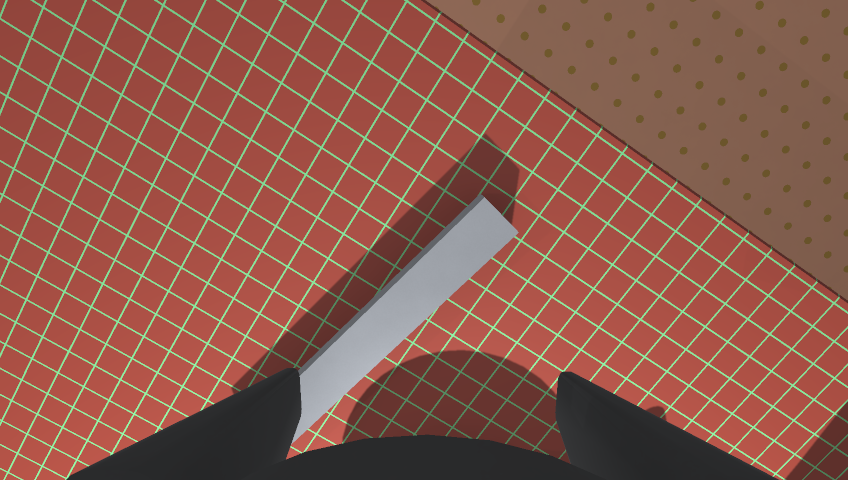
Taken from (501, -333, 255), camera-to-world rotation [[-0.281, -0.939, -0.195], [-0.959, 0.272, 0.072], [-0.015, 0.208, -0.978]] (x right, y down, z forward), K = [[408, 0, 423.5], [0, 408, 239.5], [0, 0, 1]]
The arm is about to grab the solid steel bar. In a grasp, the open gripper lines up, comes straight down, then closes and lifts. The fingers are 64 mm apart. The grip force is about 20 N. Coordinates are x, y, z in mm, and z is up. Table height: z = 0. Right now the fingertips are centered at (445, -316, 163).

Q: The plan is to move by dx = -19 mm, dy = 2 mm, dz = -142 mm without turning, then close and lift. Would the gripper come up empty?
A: Yes

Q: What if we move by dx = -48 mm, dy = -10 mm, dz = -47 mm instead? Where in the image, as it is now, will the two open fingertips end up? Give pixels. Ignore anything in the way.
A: (406, 425) and (573, 427)
